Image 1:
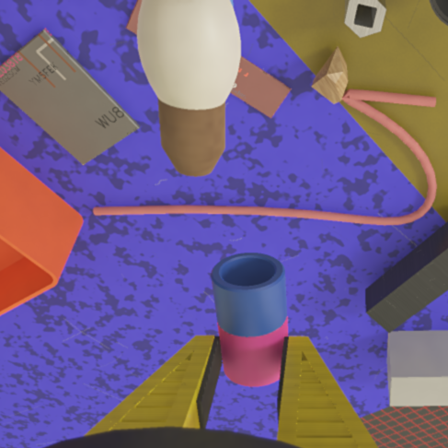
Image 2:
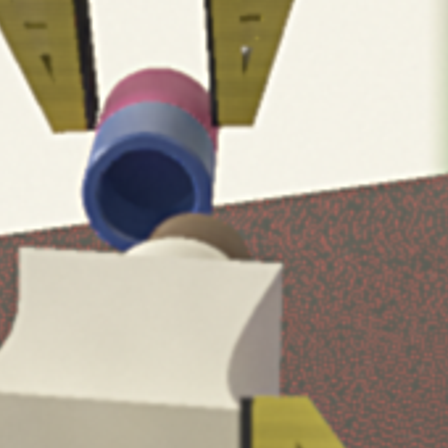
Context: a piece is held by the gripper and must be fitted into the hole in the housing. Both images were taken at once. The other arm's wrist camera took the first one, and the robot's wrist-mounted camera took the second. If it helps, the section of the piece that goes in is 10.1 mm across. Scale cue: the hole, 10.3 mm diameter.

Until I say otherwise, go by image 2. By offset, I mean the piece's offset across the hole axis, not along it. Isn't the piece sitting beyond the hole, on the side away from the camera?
No
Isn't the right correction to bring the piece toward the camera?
No
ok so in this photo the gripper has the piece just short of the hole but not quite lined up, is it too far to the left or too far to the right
too far to the right
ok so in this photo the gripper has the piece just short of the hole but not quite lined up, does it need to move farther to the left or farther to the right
farther to the left
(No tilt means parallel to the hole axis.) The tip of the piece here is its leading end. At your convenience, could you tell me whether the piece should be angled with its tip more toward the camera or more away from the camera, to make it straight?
Toward
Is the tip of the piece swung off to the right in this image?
Yes.
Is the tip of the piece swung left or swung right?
It's swung right.
